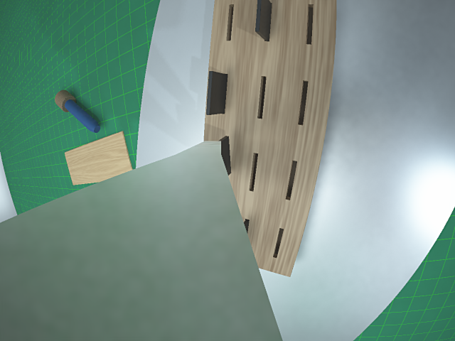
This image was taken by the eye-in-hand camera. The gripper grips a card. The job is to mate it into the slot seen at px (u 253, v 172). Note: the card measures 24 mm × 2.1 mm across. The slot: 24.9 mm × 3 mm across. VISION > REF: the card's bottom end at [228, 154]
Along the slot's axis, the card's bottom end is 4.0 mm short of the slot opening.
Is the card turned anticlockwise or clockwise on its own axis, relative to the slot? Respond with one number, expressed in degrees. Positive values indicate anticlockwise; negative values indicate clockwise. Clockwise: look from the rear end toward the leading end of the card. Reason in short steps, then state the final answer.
Across its leading end, its midline runs from [227, 135] to [229, 172]
Matched to the slot, that would run from [229, 135] to [228, 172]
So it's rolled about 5° anticlockwise
So: 5
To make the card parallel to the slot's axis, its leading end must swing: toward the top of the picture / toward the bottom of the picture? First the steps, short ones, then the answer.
Leading end at [228, 154]
10 mm back along its center line: [221, 160]
If it were straight, that would be at [221, 158]
The difference has a component of 2.6 px toward the bottom of the picture
At about 1.7 px/mm, that's 2.6 / 1.7 = 1.5 mm
Its rear end leans asin(1.5 / 10) = 9° that way, so its leading end points toward the top of the picture
So: down
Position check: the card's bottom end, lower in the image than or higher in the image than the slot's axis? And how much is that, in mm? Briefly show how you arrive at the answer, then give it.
Leading end at [228, 154], slot at [253, 172]
Gap along the axis ≈ 4.0 mm
Pushed straight in, it lands at [231, 153]
Its miss has a component of 16.8 px toward the top of the picture
Scale that way ≈ 1.56 px/mm
Offset = 16.8 / 1.56 = 10.8 mm
So: higher, 10.8 mm
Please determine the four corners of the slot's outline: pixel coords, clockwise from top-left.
[253, 152], [258, 153], [253, 191], [249, 190]
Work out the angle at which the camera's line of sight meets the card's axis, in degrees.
33 degrees
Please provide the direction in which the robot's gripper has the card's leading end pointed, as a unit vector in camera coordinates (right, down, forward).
[0.41, -0.41, 0.81]
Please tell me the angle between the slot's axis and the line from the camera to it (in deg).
24 degrees
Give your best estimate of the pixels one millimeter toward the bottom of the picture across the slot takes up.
1.6
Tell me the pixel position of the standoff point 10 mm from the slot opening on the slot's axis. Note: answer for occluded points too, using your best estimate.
[248, 177]
